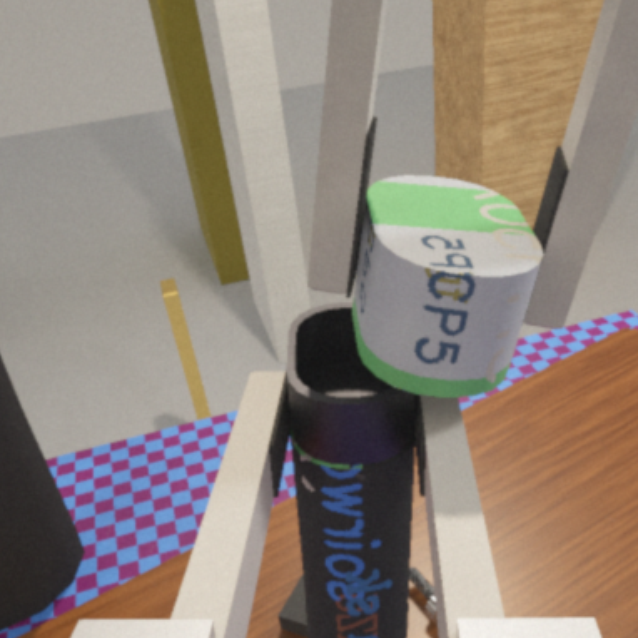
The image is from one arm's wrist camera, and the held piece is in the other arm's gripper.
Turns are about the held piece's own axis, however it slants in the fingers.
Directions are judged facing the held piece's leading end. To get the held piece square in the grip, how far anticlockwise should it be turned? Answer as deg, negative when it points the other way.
12
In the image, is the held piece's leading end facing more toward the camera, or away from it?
away
